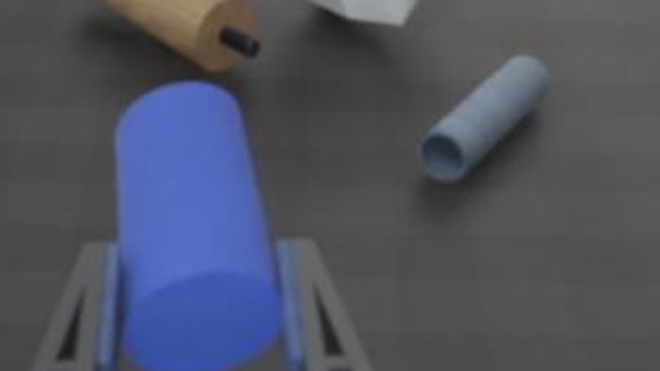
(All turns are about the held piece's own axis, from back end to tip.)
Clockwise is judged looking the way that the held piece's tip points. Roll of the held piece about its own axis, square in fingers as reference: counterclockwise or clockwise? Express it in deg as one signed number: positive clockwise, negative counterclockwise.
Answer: -16
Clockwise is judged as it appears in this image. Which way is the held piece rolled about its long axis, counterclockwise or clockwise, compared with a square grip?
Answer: counterclockwise
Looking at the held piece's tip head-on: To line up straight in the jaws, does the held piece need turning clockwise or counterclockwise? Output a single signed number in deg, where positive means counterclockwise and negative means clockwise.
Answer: 16
